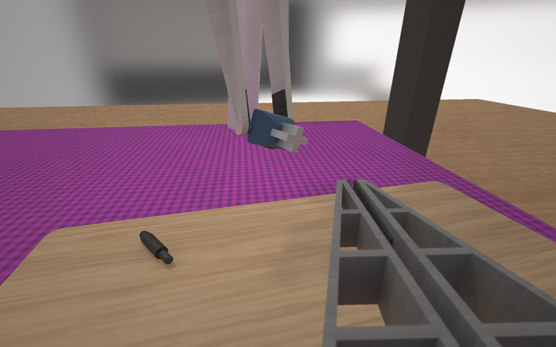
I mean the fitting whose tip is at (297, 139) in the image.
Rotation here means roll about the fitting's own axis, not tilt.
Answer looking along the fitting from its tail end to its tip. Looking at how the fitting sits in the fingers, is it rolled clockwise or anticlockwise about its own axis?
Anticlockwise

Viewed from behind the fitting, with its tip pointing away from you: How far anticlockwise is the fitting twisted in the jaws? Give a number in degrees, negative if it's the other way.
+16

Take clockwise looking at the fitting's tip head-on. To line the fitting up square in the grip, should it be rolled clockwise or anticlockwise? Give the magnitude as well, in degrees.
Anticlockwise, 16°

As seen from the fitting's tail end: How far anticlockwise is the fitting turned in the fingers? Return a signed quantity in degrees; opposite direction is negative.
+16
